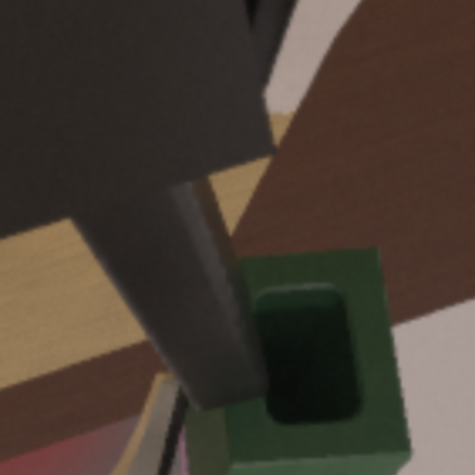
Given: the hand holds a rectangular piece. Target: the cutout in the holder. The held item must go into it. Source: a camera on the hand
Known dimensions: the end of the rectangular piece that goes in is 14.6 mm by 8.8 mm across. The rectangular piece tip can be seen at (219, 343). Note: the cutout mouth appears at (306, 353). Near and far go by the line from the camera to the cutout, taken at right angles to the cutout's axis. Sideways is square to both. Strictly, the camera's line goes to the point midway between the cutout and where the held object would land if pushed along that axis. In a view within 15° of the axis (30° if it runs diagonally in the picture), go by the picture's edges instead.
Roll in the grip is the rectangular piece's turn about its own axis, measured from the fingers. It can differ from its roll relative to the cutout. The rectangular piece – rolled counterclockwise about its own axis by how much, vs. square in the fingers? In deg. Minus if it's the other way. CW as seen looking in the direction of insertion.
6

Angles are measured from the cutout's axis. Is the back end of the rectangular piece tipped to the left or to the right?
left

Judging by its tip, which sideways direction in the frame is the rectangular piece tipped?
Right

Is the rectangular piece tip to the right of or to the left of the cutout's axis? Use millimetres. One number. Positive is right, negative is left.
-9

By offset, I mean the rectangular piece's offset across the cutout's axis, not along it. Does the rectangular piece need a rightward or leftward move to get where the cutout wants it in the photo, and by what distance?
Rightward, 9 mm

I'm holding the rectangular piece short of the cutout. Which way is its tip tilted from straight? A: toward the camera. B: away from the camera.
B

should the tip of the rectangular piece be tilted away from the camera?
no

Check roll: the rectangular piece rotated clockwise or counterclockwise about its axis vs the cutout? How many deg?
counterclockwise, 5°
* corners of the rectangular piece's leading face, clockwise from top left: (168, 295), (244, 273), (272, 394), (193, 414)
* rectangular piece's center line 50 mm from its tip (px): (115, 128)
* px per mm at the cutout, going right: 9.1
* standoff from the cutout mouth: 2 mm
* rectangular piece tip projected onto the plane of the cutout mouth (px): (217, 349)
